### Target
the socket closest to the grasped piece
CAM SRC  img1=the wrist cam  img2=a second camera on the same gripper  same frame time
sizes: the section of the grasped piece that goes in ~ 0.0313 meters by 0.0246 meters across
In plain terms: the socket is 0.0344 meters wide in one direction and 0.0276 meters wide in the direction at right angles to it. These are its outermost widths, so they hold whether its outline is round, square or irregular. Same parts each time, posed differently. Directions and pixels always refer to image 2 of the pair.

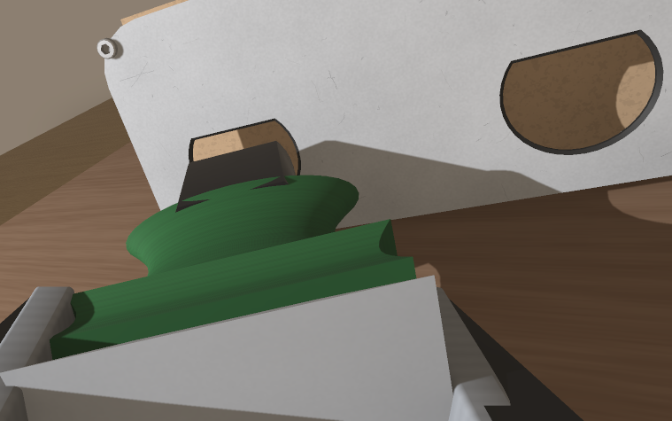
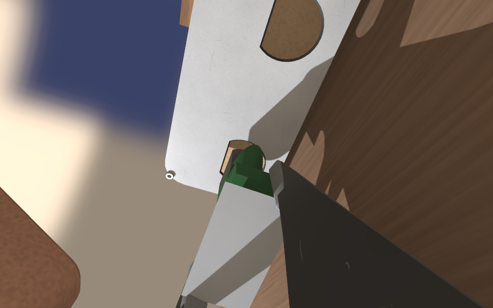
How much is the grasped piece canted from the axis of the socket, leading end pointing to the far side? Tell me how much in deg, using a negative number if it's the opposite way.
13.6

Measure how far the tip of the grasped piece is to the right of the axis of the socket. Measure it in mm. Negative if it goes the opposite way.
0

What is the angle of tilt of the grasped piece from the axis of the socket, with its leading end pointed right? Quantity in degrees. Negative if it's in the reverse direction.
-3.3

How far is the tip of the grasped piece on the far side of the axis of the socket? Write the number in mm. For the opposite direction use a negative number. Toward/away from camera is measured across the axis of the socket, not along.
-2
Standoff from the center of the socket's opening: 13 mm

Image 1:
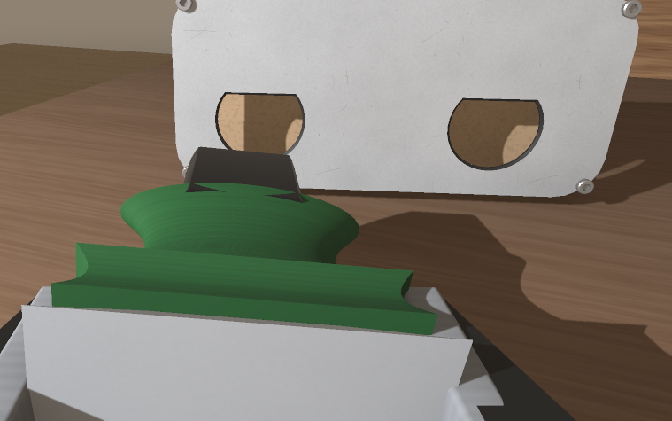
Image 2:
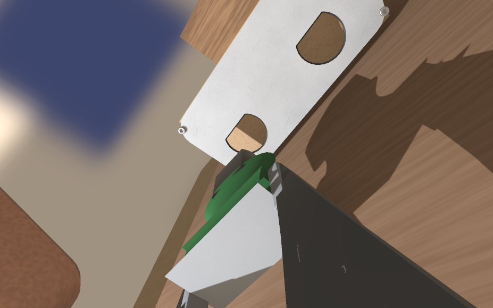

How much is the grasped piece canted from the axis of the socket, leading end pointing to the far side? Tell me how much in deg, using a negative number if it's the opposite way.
3.5

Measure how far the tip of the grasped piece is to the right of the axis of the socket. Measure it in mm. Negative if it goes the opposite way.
-1

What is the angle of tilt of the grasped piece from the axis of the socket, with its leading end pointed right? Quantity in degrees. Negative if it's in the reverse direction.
-2.8

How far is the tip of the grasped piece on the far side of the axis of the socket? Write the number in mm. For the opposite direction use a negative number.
2
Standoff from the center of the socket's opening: 60 mm

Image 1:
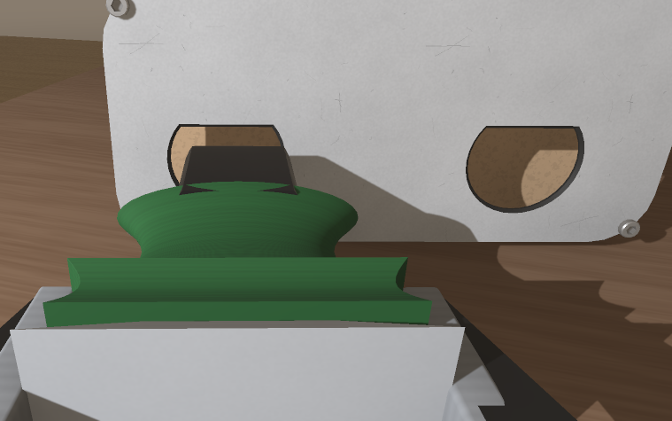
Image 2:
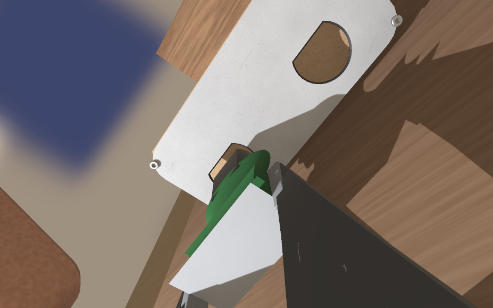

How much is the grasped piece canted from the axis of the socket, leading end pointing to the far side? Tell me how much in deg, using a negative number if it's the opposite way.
-0.2

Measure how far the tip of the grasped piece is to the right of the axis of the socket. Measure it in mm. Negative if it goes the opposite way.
2

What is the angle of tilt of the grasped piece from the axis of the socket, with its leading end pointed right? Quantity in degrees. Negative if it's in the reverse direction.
-0.8

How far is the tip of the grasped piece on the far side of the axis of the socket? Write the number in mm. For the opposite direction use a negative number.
-3
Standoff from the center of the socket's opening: 10 mm

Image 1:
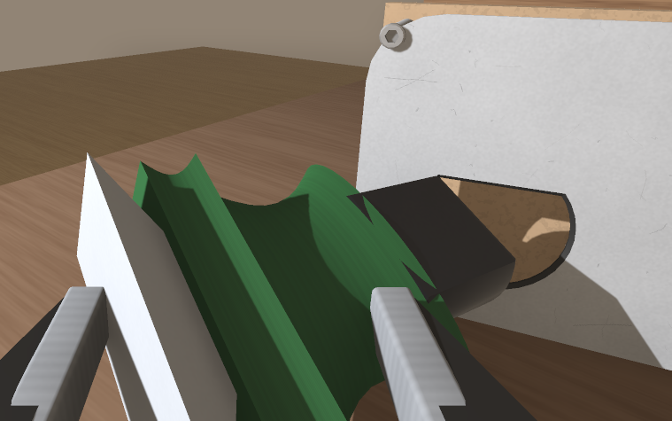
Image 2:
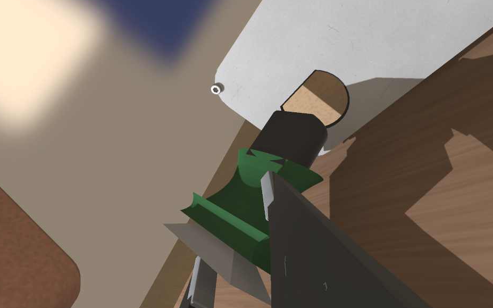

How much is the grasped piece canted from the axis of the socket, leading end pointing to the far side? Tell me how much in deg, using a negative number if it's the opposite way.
-29.3

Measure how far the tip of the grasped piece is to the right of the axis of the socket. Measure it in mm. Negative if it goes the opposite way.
-4

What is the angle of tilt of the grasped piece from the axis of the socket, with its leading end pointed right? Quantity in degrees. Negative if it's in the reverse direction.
19.2

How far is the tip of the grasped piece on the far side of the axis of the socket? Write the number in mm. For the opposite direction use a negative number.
7
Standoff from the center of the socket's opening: 11 mm
